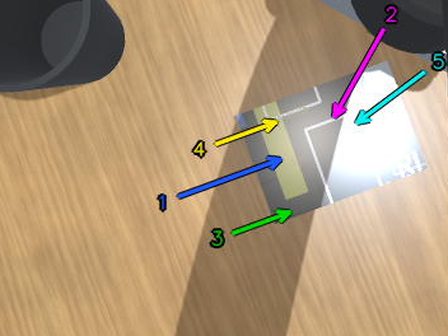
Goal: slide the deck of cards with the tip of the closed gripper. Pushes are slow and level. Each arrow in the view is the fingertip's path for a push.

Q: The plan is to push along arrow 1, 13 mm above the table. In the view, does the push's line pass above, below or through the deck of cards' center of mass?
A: Through it

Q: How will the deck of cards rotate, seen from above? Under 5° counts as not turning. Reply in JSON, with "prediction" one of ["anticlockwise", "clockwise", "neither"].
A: {"prediction": "neither"}
